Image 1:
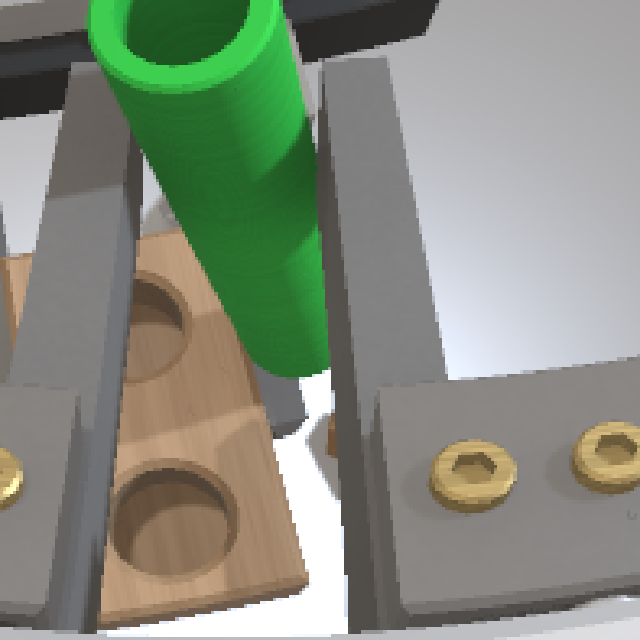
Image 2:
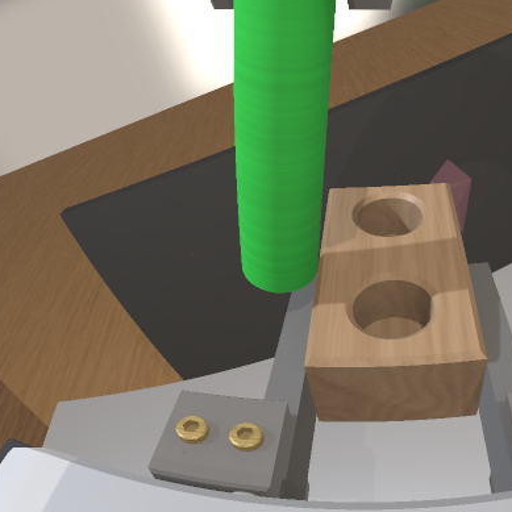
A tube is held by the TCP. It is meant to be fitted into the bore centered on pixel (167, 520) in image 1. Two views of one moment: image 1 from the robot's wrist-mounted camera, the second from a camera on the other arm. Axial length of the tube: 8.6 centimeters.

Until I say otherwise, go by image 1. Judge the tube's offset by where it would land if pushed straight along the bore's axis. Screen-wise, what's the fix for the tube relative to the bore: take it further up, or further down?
Take it further down on the screen.
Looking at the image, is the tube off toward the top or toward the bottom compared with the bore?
It's off toward the top of the image.
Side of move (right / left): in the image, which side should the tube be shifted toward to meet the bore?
Left
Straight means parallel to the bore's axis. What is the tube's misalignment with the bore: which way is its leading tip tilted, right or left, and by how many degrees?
Right, 9 degrees
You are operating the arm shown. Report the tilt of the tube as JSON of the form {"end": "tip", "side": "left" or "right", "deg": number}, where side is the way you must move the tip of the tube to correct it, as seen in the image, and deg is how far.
{"end": "tip", "side": "left", "deg": 9}
